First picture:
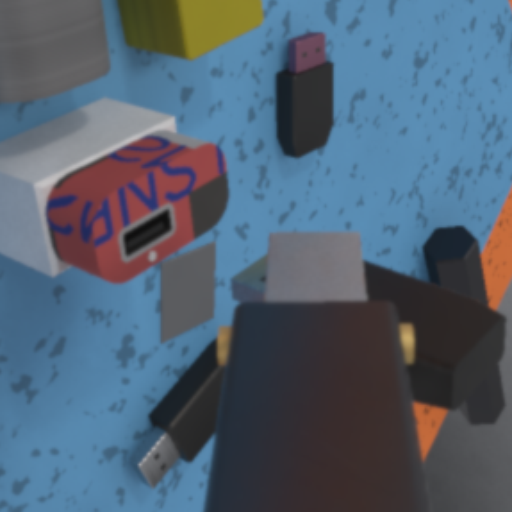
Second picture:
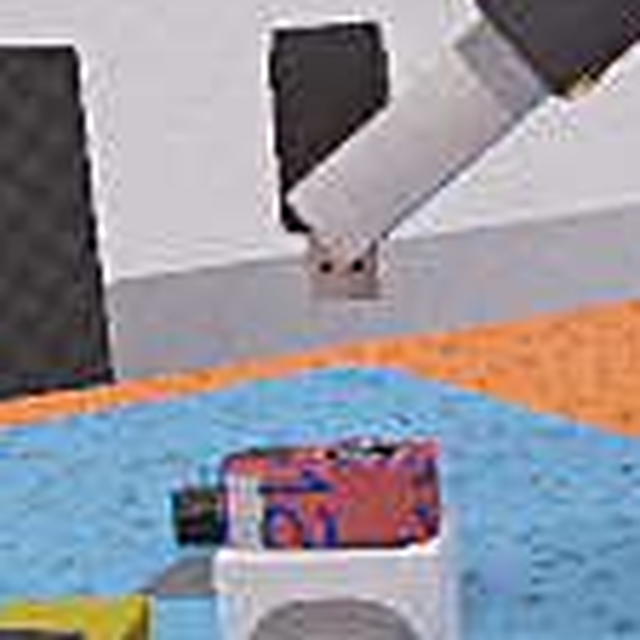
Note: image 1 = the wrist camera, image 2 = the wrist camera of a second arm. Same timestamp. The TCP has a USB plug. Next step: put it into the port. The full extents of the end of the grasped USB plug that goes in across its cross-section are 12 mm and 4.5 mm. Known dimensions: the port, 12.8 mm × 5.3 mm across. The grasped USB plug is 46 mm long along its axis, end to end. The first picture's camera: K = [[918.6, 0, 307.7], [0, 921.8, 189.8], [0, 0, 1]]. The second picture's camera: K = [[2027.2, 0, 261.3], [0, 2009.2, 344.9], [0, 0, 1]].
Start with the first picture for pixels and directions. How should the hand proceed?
It's lined up and straight, so push it straight in.
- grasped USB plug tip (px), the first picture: (252, 273)
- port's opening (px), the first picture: (147, 232)
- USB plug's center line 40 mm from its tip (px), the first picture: (446, 349)
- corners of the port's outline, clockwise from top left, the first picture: (121, 234), (169, 207), (172, 230), (125, 258)
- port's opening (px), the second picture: (360, 452)
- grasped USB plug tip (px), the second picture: (347, 298)
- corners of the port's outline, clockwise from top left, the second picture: (326, 450), (399, 447), (395, 455), (320, 458)
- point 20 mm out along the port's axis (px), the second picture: (350, 339)
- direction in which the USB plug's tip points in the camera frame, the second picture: [0.09, 0.98, 0.19]
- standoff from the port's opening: 27.0 mm
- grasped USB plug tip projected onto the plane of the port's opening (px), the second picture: (360, 452)
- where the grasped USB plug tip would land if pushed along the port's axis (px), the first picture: (148, 233)
